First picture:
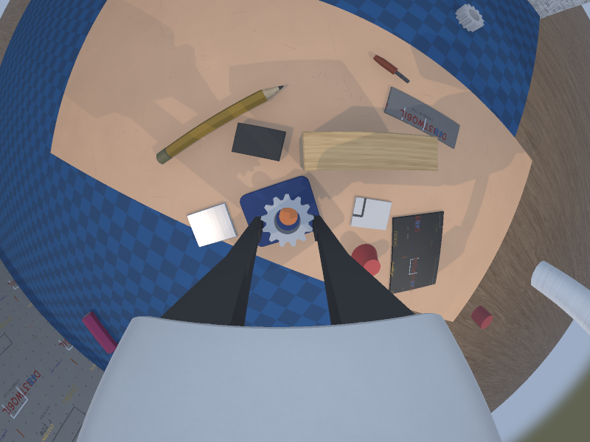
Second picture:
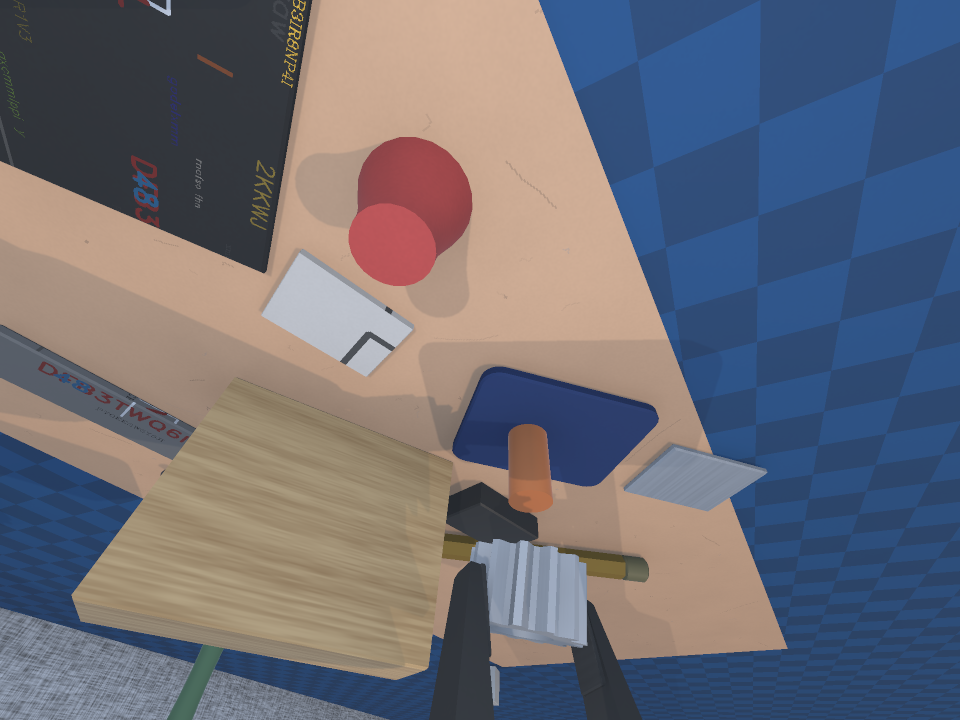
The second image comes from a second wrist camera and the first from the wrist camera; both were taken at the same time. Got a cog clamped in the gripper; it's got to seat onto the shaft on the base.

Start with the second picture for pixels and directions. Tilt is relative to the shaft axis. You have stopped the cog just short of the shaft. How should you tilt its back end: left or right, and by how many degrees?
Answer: Right, 7.3°
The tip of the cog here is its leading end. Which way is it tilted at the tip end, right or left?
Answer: right
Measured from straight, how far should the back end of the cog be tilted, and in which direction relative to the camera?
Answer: 8.2°, toward the camera
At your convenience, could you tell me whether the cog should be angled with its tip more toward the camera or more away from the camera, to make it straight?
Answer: Away
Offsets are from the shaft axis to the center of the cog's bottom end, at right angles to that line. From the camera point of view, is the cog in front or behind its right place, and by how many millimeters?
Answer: Behind, 1.8 mm
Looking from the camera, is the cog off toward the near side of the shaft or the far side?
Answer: Far side
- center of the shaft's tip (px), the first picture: [288, 216]
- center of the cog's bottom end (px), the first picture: [287, 218]
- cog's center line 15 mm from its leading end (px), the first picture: [287, 220]
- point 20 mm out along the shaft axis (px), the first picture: [287, 225]
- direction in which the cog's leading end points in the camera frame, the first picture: [-0.02, -0.08, 1.00]
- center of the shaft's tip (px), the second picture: [530, 501]
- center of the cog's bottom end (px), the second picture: [527, 557]
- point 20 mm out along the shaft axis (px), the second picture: [534, 579]
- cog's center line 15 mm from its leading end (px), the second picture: [522, 627]
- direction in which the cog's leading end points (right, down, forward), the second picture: [0.17, -0.76, 0.62]
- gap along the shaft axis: 14.3 mm
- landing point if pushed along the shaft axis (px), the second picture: [525, 505]
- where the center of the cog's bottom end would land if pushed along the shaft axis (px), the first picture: [288, 213]
